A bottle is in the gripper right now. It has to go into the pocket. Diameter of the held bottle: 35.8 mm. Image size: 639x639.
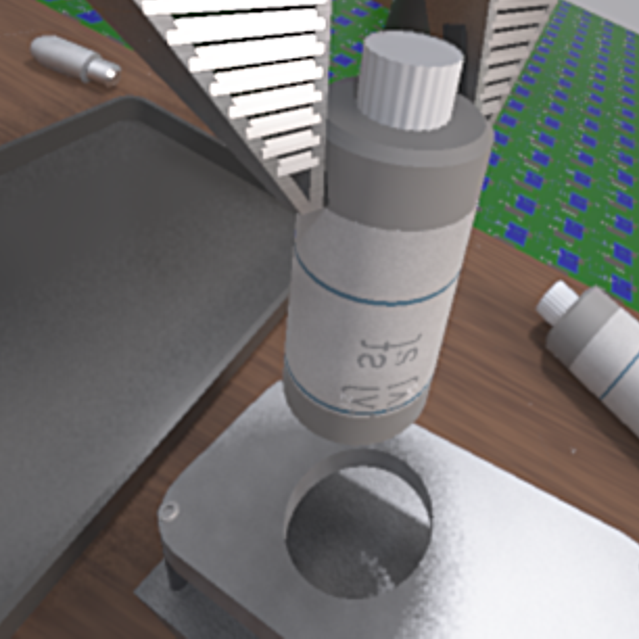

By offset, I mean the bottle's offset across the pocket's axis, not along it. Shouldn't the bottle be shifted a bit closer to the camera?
Yes

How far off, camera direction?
13.3 mm too far from the camera.

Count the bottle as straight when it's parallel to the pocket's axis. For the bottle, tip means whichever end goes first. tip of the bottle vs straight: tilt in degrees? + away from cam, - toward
+3.8°

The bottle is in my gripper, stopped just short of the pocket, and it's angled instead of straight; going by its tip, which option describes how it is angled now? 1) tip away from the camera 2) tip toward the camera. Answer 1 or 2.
1

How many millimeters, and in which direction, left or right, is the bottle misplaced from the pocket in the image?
2.6 mm, left

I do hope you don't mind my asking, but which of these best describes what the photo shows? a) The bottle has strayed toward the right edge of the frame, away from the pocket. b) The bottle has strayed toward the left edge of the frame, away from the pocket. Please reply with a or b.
b

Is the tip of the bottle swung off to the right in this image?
No.

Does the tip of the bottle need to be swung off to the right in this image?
Yes.
